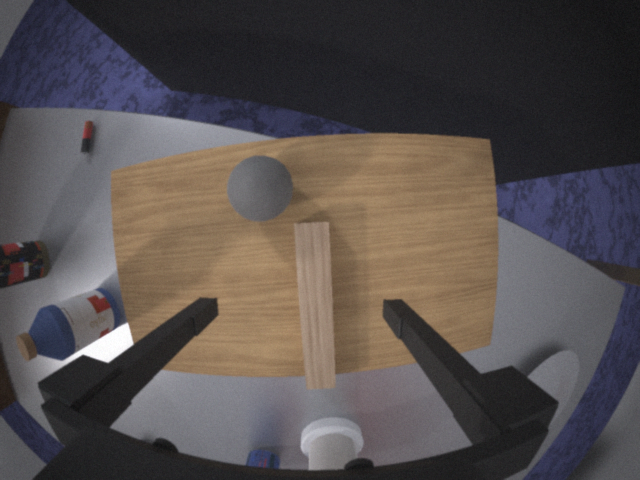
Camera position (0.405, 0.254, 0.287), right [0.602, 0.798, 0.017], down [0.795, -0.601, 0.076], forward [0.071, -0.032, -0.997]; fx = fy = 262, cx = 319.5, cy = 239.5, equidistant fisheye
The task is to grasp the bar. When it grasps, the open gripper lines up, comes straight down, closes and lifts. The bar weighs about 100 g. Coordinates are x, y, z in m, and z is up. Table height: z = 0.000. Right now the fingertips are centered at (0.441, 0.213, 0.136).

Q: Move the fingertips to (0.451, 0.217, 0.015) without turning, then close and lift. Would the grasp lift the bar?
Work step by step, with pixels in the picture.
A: Open fingertips: (266, 275) and (362, 275)
Their height above the table: 0.015 m
Way in: clear.
The fingers overlap it by 0.010 m from their tips.
Width at the pads: 0.034 m
Once gripped, the pads press on it head-on.
Weight: about 100 g
Center of mass: (316, 311), 0.041 m horizontally from the middle of where it's gripped
The pads can hold that.
Answer: Yes.

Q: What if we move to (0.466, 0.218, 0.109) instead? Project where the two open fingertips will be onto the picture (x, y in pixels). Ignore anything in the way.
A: (256, 317) and (396, 315)

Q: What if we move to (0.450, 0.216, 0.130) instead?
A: (231, 311) and (390, 312)
